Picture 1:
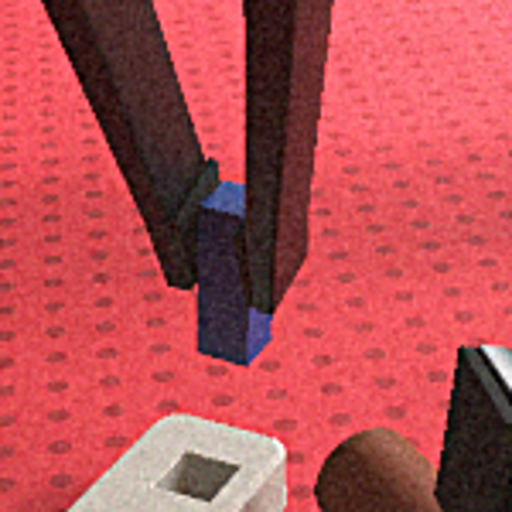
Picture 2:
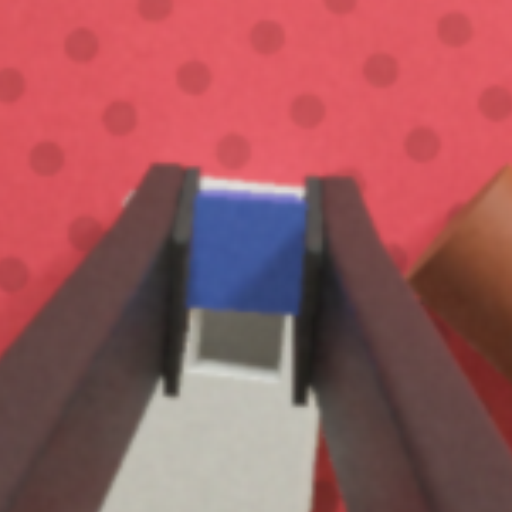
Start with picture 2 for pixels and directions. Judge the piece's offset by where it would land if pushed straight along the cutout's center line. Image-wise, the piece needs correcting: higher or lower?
Lower
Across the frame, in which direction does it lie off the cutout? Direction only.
right
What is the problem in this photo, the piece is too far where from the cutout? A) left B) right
B
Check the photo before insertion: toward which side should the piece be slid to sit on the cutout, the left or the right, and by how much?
The left, 3.4 mm
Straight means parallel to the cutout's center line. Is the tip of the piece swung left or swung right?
It's swung left.
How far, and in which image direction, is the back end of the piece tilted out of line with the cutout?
5° to the right
